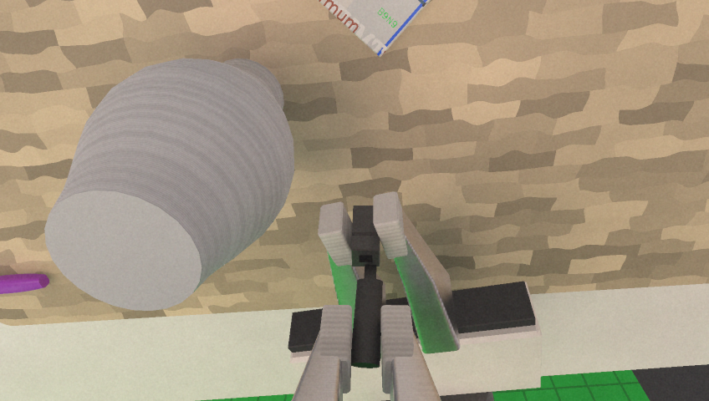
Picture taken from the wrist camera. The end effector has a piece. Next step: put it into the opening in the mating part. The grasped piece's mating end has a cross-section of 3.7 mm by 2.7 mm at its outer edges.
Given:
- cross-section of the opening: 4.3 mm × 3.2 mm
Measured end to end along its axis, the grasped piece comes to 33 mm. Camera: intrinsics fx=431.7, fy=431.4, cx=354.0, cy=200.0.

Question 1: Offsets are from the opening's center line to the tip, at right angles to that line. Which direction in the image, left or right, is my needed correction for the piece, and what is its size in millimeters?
Left, 1.6 mm
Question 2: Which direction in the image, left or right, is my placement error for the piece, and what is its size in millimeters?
Right, 1.6 mm
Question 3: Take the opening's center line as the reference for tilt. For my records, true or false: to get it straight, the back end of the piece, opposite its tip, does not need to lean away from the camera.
True
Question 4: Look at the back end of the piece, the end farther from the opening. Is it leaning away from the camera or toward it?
Away
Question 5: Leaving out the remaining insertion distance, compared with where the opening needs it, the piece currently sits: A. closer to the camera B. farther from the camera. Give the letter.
B
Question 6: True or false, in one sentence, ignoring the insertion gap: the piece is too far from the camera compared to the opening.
True, it is too far from the camera.
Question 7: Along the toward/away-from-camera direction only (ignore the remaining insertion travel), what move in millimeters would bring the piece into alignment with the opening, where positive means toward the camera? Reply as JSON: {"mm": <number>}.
{"mm": 3.4}
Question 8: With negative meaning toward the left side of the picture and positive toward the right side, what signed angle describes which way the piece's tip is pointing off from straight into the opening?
+3°
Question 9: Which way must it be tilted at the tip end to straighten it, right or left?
left
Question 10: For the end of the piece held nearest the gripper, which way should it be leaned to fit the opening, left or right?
right
